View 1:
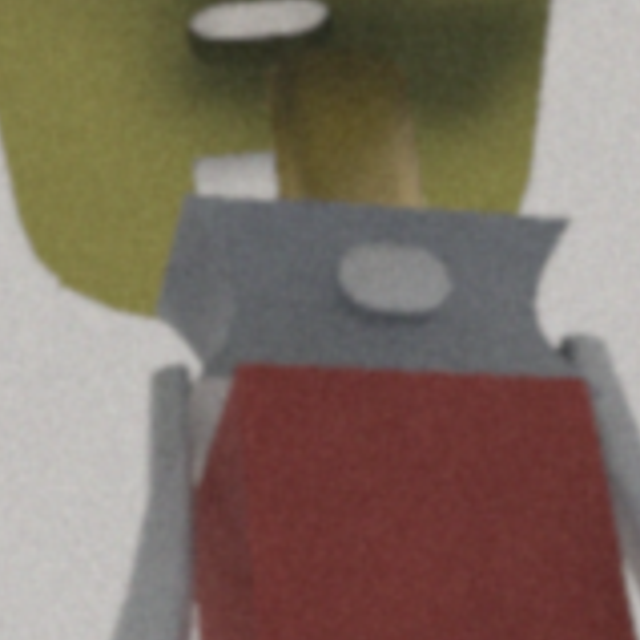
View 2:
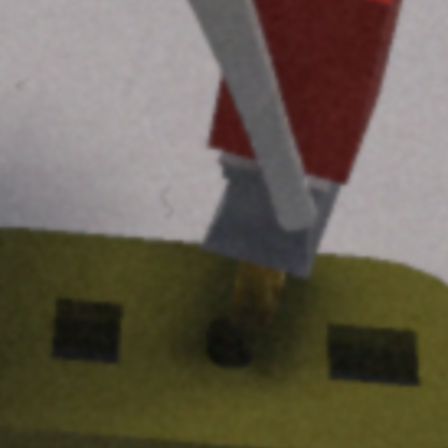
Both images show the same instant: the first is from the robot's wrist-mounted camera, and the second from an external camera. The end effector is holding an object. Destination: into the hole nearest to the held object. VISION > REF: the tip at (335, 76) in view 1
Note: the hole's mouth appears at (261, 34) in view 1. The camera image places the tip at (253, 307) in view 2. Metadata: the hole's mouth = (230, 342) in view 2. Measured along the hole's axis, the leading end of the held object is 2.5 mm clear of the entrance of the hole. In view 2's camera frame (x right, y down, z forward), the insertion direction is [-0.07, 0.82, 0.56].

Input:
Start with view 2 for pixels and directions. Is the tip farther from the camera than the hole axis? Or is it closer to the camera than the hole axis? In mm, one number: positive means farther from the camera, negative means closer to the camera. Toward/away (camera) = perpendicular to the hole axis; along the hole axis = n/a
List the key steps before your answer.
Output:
View 2: tip at (253, 307), hole at (230, 342)
View 1: tip at (335, 76), hole at (261, 34)
Let g be the gap along the axis, d the offset away from view 2's camera, and s the offset to the right in view 2
s ≈ 3.1 mm
In view 2 it looks 6.2 mm out along the axis: 0.78 g + 0.62 d = 6.2
In view 1 it looks 6.3 mm across the axis (right is positive): 0.99 d - 0.12 s = 6.3
Solving: g = 2.6 mm, d = 6.7 mm
Answer: 6.7

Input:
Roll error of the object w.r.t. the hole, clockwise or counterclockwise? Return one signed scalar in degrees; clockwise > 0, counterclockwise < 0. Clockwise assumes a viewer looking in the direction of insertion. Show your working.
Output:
Across its tip, its midline runs from (234, 302) to (273, 313)
Matched to the hole, that would run from (233, 305) to (273, 310)
So it's rolled about 13° clockwise
Answer: 13

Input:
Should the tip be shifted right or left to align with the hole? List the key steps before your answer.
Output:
Tip at (253, 307), hole at (230, 342)
Gap along the axis ≈ 2.5 mm
Pushed straight in, it lands at (252, 319)
Its miss has a component of 18.9 px right
Scale that way ≈ 6.17 px/mm
Offset = 18.9 / 6.17 = 3.1 mm
Answer: left

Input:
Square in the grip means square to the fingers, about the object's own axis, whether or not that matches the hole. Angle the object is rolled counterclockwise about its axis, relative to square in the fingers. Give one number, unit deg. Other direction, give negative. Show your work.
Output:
Across its tip, its midline runs from (234, 302) to (273, 313)
Square in the fingers, that would run from (233, 305) to (273, 310)
So it's rolled about 13° clockwise
Answer: -13
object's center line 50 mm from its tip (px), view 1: (395, 579)
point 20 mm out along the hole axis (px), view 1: (281, 201)
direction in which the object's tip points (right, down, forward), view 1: [-0.06, -0.82, 0.57]
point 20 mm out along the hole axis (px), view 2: (242, 244)
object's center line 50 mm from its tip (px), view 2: (308, 59)
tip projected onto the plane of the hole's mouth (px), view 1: (332, 56)
